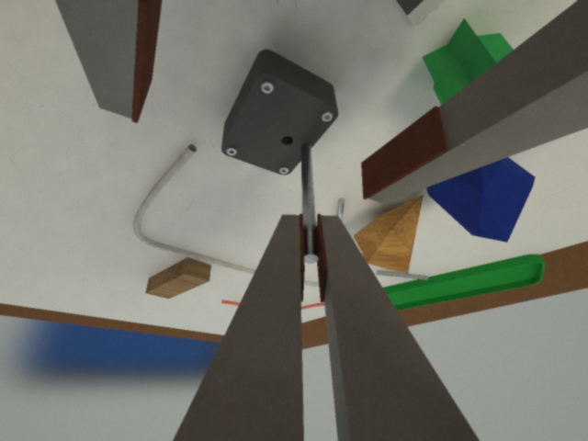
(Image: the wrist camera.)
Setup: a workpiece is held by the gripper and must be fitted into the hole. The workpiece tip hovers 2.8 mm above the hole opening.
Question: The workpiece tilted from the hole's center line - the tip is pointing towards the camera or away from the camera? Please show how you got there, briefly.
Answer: Tip at (306, 147)
50 mm back along its center line: (308, 214)
If it were straight, that would be at (313, 228)
The difference has a component of 12.0 px towards the camera
At about 1.23 px/mm, that's 12.0 / 1.23 = 9.8 mm
Its rear end leans asin(9.8 / 50) = 11° that way, so its tip points away from the camera
Answer: Away
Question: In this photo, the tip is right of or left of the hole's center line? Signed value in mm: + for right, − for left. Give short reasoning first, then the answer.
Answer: Tip at (306, 147), hole at (287, 141)
Gap along the axis ≈ 2.8 mm
Pushed straight in, it lands at (305, 144)
Its miss has a component of 18.2 px right
Scale that way ≈ 1.88 px/mm
Offset = 18.2 / 1.88 = 9.7 mm
Answer: 9.7
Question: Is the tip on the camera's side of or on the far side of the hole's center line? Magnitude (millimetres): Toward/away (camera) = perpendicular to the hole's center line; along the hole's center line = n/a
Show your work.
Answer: Tip at (306, 147), hole at (287, 141)
Gap along the axis ≈ 2.8 mm
Pushed straight in, it lands at (305, 144)
Its miss has a component of 4.3 px away from the camera
Scale that way ≈ 1.41 px/mm
Offset = 4.3 / 1.41 = 3.0 mm
Answer: 3.0 mm to the far side
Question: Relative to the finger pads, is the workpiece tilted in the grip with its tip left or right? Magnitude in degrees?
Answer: 0°
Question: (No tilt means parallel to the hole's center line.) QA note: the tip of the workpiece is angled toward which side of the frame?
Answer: Right
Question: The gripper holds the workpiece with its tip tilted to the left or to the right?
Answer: The tip is tilted to the right.
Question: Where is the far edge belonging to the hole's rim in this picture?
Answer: (287, 145)
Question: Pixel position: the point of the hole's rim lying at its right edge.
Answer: (292, 140)
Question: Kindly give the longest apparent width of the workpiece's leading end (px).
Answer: 11
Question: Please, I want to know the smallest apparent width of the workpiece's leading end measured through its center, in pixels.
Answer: 9
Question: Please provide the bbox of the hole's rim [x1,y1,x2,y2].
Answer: [281, 136, 292, 145]
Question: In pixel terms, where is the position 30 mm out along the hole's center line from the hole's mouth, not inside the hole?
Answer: (289, 185)
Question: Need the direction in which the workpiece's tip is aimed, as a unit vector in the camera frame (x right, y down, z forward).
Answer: [0.01, -0.72, 0.69]
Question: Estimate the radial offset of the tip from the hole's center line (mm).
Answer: 10.1
